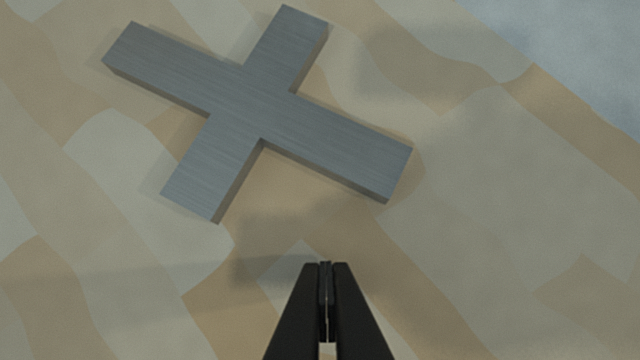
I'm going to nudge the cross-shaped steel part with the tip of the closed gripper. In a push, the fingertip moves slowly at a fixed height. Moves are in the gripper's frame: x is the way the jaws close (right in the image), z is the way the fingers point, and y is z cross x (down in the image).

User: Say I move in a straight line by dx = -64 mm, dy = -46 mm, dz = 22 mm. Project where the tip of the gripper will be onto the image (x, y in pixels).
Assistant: [171, 153]

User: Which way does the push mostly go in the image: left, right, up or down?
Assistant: left

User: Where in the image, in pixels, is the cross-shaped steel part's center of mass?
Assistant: [252, 108]

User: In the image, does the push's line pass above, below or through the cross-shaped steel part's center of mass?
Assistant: Below it

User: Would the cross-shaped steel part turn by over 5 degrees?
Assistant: Yes

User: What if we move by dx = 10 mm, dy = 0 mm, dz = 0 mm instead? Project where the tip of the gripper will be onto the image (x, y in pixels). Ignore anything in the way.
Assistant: [352, 275]

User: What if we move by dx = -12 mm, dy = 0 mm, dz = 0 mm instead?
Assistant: [293, 277]

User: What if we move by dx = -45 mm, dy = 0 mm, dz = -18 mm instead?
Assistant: [188, 303]

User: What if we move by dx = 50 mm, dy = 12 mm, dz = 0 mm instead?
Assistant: [458, 303]

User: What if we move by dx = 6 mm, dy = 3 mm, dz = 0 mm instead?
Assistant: [343, 282]
